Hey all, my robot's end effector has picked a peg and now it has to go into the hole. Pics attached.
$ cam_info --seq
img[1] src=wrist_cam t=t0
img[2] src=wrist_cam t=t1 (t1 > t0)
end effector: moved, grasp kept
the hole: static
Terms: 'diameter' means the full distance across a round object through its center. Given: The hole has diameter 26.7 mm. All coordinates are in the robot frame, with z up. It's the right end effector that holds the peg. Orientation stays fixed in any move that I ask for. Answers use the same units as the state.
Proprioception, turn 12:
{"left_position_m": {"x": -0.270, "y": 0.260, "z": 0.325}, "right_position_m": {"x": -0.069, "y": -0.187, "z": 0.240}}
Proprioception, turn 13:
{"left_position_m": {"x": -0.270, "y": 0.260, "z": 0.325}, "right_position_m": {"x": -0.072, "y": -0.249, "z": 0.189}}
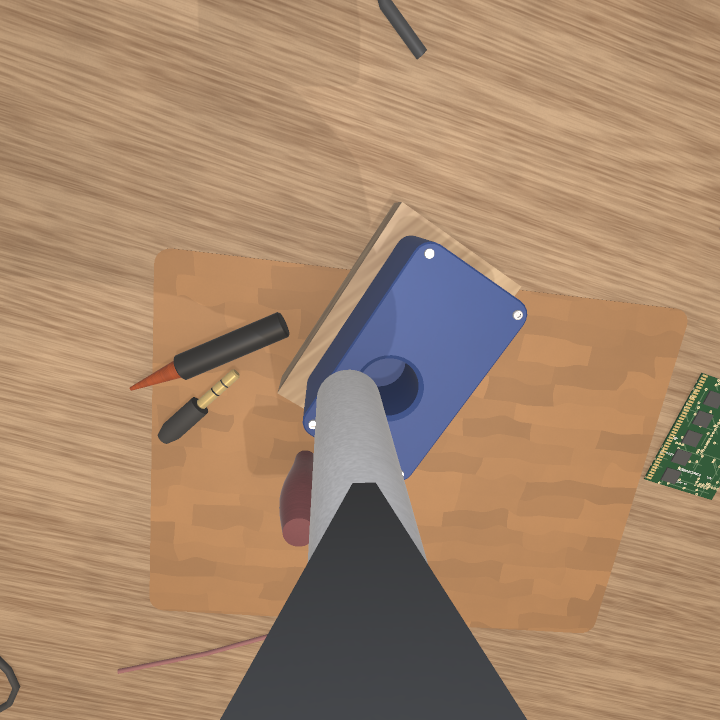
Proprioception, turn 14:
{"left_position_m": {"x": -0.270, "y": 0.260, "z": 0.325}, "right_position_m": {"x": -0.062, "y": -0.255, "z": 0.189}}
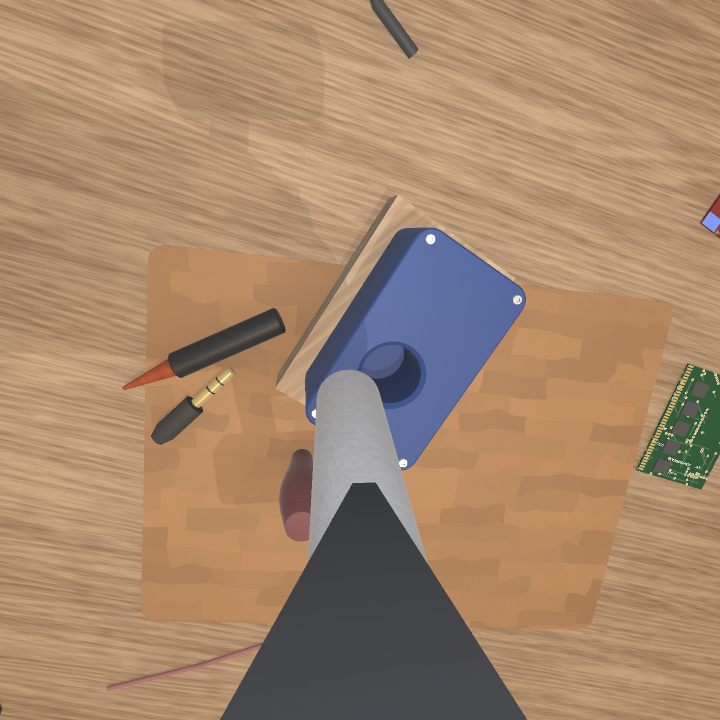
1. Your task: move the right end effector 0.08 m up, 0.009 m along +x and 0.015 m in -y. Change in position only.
{"x": 0.009, "y": -0.015, "z": 0.080}
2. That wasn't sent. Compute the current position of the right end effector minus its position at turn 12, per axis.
{"x": 0.007, "y": -0.068, "z": -0.051}
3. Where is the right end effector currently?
{"x": -0.062, "y": -0.255, "z": 0.189}
